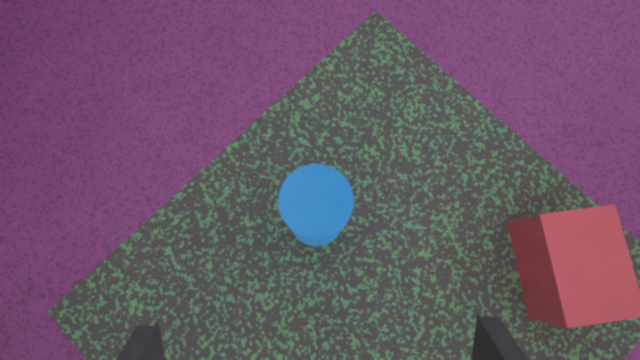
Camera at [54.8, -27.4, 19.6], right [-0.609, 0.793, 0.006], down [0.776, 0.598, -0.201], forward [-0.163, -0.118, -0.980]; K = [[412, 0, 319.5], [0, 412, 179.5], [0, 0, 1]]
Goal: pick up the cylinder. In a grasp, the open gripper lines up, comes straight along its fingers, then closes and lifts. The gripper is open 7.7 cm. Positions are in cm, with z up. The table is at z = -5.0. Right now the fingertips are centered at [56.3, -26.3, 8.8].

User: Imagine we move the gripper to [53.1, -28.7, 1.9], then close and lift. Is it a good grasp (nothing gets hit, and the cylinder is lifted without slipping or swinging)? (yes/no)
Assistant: yes

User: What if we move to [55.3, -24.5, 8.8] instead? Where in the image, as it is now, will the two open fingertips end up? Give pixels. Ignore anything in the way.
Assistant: [246, 357] and [558, 348]

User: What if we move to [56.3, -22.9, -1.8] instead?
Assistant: [294, 347] and [450, 343]
